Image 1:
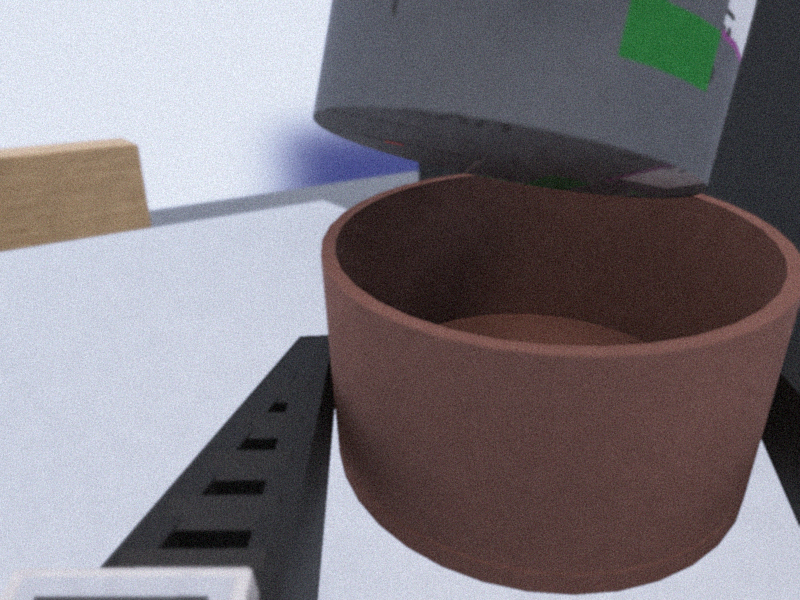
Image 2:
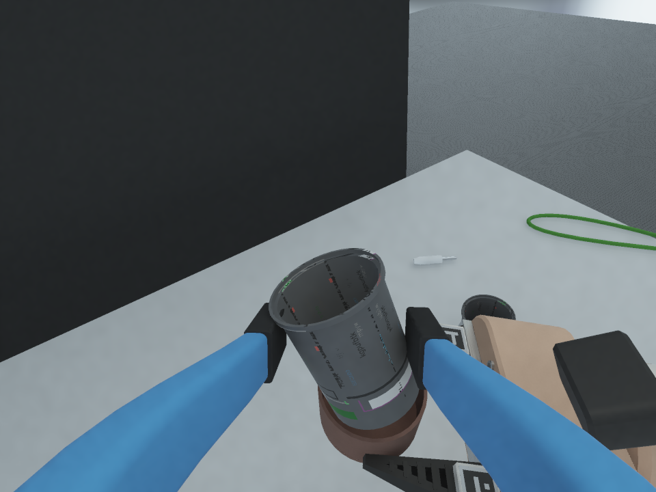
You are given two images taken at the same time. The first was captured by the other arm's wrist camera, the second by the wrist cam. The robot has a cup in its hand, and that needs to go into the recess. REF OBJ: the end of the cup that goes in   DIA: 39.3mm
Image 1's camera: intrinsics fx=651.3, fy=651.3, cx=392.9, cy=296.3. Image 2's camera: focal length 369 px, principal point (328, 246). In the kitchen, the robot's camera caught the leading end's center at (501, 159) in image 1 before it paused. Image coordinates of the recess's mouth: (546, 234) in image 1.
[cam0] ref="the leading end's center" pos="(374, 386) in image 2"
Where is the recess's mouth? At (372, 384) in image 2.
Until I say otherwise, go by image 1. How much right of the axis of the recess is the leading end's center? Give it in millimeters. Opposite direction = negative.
-5.2
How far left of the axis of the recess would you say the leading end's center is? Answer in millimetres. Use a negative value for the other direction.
5.2
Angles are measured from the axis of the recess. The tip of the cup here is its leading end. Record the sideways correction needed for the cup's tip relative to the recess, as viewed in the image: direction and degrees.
Right, 8.9°
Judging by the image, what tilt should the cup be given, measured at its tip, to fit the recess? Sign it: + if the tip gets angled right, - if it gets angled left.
8.9°
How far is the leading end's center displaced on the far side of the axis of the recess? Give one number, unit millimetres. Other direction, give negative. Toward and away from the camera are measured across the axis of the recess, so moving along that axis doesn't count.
-1.2
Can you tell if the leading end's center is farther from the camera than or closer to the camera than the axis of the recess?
Closer
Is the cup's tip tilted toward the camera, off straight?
Yes.
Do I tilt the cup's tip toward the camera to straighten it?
No.
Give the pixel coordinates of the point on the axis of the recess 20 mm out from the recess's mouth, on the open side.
(561, 38)
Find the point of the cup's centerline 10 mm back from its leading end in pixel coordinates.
(522, 61)
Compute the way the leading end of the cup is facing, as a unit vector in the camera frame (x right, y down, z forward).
[-0.20, 0.98, 0.10]
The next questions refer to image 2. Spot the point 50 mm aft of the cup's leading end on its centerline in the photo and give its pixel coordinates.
(331, 297)
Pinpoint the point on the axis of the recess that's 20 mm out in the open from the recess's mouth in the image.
(374, 361)
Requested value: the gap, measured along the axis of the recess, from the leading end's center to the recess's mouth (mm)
8.6 mm
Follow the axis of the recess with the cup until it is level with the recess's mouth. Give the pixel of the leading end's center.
(372, 395)
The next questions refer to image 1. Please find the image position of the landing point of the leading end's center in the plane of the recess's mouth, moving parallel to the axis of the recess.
(497, 236)
